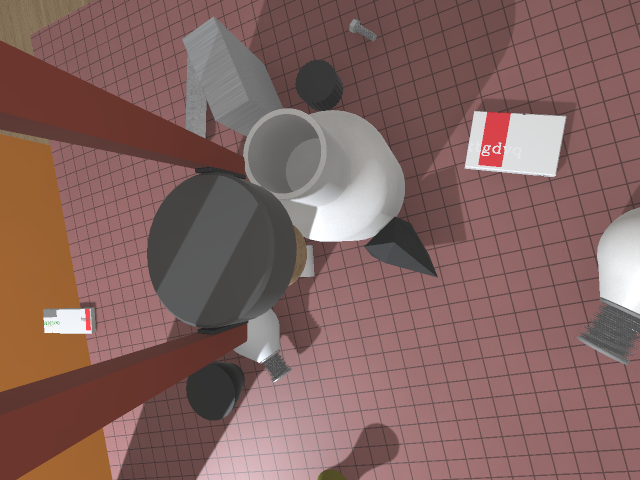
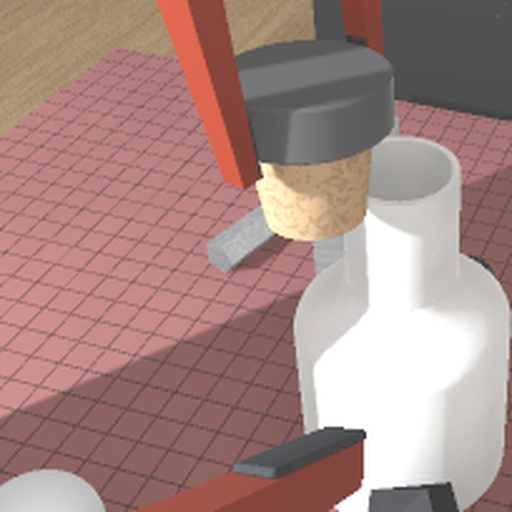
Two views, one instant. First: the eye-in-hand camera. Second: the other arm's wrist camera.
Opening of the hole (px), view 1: [283, 153]
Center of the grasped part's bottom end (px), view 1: [275, 254]
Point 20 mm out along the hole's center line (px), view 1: [261, 142]
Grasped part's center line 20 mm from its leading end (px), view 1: [246, 252]
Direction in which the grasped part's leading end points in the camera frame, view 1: [0.38, 0.07, 0.92]
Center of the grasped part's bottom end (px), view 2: [317, 213]
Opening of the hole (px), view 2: [400, 169]
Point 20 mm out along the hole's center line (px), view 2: [398, 114]
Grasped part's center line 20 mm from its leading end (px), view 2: [310, 147]
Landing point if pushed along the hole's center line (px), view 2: [319, 241]
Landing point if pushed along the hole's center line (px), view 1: [285, 253]
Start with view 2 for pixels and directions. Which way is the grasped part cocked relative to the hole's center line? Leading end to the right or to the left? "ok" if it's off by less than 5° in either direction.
ok
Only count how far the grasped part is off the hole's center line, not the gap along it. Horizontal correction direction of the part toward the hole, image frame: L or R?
R
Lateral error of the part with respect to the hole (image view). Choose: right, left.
Left
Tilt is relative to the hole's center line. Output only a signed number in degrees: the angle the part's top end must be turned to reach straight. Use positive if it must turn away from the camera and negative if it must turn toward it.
-6
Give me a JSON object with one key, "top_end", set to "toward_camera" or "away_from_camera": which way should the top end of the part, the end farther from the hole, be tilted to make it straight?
{"top_end": "toward_camera"}
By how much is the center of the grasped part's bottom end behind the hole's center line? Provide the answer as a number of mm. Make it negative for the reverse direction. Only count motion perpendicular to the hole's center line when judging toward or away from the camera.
-32.2
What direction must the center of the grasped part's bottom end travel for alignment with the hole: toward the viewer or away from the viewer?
Away
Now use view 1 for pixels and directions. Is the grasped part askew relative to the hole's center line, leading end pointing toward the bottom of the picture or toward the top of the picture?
Down
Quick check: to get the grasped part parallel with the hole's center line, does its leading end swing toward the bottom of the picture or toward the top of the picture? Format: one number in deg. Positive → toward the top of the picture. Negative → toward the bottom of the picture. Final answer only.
3
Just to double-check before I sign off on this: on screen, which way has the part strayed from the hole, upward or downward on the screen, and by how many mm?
Downward, 39.0 mm
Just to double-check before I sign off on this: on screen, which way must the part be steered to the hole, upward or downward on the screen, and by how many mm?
Upward, 39.0 mm
